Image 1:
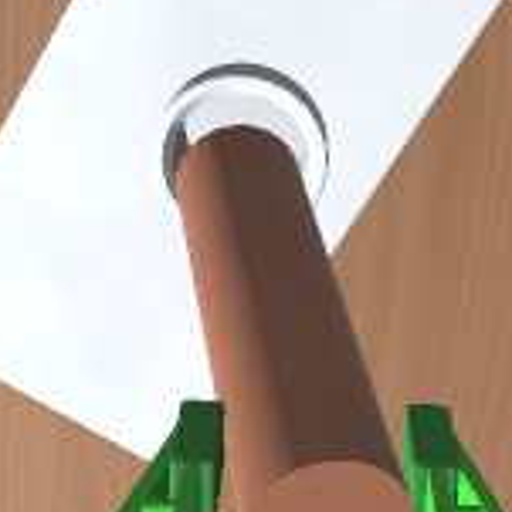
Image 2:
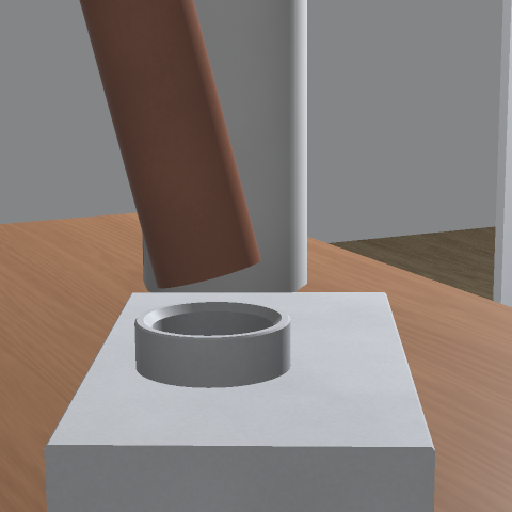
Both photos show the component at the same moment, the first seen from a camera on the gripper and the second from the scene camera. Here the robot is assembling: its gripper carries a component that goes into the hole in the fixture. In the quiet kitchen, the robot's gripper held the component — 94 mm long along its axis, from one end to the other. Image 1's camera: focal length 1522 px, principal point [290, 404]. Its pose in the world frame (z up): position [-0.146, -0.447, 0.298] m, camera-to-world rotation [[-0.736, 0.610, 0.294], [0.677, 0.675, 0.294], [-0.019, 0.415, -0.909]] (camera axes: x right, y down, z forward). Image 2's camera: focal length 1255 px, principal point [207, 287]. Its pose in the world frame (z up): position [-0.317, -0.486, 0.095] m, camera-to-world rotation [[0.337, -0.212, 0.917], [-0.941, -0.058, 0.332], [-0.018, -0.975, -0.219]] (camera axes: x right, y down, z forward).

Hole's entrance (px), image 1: [240, 162]
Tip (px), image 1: [237, 181]
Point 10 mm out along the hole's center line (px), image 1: [237, 177]
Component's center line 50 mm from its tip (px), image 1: [279, 338]
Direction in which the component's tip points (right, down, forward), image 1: [-0.15, -0.58, 0.80]
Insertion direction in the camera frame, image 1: [0.02, -0.42, 0.91]
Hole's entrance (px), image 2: [212, 317]
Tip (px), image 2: [209, 273]
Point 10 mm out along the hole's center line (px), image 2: [211, 269]
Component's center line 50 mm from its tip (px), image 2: [143, 27]
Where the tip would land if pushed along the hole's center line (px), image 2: [209, 316]
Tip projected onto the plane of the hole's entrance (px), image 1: [240, 167]
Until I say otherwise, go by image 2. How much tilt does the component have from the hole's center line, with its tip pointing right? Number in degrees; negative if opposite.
14
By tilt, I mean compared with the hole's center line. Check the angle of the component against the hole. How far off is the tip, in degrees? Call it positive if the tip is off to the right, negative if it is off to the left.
+14°
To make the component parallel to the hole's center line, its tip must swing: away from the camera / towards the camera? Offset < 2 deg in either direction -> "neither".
Away
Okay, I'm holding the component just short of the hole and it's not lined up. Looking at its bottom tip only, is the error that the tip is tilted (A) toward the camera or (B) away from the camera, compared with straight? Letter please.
A
